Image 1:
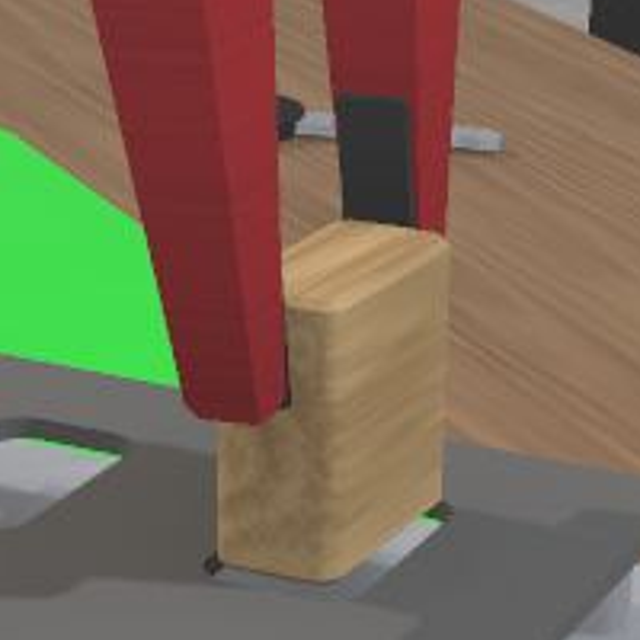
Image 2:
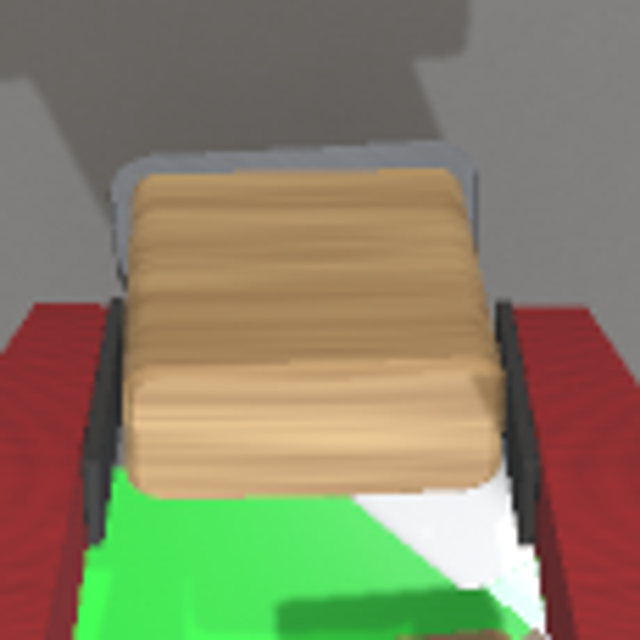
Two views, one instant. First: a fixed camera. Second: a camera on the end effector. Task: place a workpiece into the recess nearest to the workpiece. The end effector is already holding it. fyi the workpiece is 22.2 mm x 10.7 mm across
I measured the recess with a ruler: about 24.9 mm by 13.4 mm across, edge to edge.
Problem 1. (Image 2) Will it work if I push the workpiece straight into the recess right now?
No. Twist the workpiece 2 degrees anticlockwise, as seen from its tail end. Then guide it straight in.
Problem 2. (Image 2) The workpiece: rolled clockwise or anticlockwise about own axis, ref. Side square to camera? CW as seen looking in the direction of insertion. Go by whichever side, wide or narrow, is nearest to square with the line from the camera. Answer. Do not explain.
Clockwise
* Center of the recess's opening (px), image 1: (331, 537)
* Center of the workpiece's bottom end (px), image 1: (331, 533)
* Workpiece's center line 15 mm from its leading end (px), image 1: (335, 355)
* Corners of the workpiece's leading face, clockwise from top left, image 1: (218, 566), (335, 483), (438, 502), (327, 588)
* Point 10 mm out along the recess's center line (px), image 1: (337, 419)
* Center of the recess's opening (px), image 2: (296, 228)
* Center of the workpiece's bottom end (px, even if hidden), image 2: (296, 231)
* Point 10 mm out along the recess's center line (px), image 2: (304, 315)
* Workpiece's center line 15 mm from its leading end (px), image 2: (308, 360)
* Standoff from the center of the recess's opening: 0.03 cm
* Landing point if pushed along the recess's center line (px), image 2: (296, 228)
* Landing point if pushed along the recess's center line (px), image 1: (331, 537)
